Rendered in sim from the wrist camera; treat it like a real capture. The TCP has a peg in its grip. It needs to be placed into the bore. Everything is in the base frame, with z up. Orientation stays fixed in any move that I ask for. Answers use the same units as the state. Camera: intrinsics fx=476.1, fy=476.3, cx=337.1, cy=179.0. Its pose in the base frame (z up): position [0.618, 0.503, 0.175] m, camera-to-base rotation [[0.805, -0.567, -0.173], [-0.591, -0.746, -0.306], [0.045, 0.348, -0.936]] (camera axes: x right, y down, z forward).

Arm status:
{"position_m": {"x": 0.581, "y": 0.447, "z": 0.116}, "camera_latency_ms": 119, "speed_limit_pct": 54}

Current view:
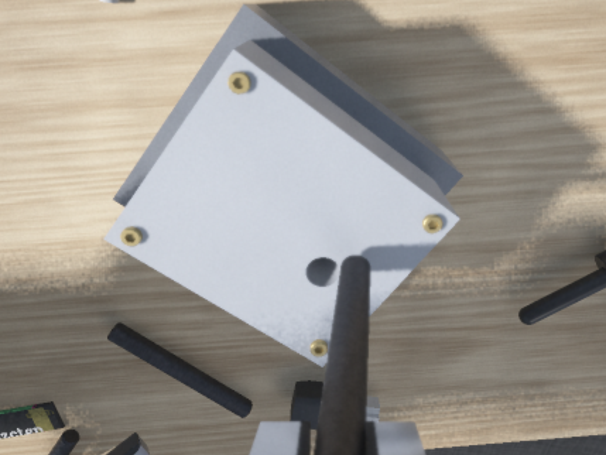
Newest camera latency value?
119 ms
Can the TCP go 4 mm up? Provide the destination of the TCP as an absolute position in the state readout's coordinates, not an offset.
{"x": 0.581, "y": 0.447, "z": 0.120}
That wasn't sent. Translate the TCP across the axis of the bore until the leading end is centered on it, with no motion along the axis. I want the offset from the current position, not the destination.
{"x": -0.009, "y": 0.002, "z": 0.000}
